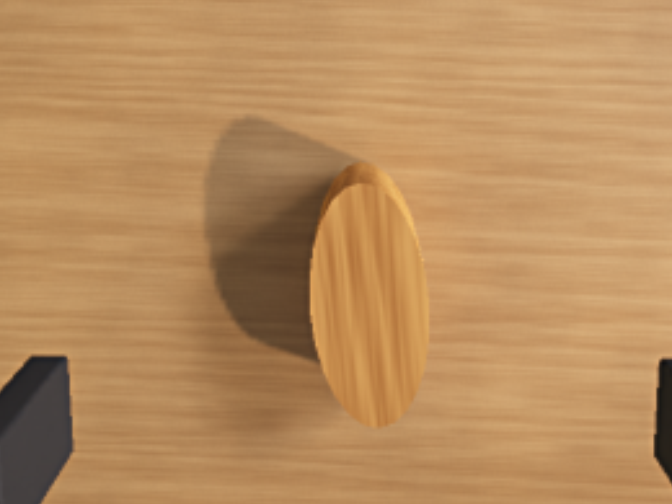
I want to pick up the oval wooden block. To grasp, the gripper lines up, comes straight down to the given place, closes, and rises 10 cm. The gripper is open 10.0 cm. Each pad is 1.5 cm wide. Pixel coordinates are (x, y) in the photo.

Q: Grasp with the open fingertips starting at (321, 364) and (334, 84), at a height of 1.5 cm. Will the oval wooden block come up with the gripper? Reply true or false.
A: false
